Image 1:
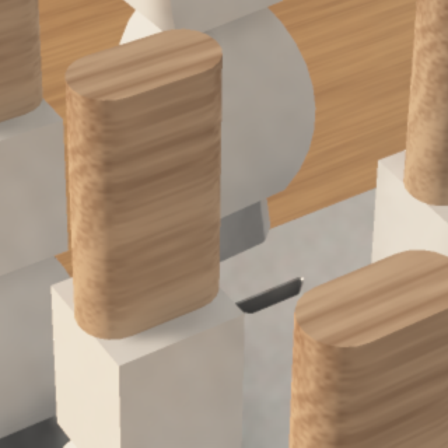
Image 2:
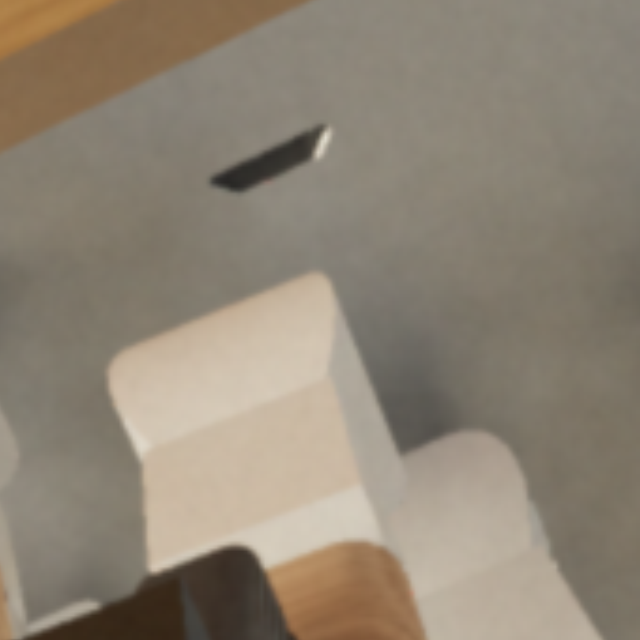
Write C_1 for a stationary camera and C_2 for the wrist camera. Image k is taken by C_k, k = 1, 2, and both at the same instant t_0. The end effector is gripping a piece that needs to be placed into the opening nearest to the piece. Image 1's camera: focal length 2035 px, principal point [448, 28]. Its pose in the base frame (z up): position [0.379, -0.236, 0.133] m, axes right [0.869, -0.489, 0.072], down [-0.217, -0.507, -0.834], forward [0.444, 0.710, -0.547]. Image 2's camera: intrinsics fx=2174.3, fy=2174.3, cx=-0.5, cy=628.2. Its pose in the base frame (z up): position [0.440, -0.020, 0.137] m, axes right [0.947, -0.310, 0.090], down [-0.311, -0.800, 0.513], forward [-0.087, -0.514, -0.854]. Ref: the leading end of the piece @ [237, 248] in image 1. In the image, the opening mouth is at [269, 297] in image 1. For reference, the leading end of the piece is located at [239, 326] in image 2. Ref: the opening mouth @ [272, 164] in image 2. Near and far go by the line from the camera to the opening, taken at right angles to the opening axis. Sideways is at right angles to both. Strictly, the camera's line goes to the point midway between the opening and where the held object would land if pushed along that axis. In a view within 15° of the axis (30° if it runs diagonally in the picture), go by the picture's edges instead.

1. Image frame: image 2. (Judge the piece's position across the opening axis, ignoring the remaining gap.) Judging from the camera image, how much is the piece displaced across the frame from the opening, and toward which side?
7.5 mm toward the left
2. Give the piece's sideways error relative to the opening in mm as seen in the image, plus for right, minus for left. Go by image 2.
-7.5 mm
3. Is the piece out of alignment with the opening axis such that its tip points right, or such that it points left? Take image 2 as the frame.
Right
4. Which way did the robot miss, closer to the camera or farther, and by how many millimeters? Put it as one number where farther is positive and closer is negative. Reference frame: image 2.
+4.1 mm
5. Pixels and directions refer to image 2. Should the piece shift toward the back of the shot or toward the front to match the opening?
Toward the front
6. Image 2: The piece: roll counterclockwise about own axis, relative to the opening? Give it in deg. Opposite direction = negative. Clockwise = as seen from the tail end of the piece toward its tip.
-1
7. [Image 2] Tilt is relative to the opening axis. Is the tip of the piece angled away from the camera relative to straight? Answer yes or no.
yes
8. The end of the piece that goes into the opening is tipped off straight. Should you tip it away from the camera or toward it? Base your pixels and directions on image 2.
toward
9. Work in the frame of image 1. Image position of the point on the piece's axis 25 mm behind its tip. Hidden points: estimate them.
[207, 44]
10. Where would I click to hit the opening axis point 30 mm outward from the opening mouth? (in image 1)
[276, 75]
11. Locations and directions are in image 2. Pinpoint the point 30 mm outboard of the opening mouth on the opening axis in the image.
[366, 322]
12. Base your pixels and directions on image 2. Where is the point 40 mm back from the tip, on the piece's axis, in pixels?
[284, 570]
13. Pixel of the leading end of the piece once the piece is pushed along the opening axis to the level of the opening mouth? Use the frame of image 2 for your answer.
[207, 257]
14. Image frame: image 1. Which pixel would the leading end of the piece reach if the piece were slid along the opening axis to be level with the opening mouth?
[235, 344]
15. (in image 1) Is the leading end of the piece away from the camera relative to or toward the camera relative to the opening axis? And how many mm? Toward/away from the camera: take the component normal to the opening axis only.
Toward, 7.8 mm
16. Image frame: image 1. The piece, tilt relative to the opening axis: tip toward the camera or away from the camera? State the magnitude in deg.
Toward, 3 degrees
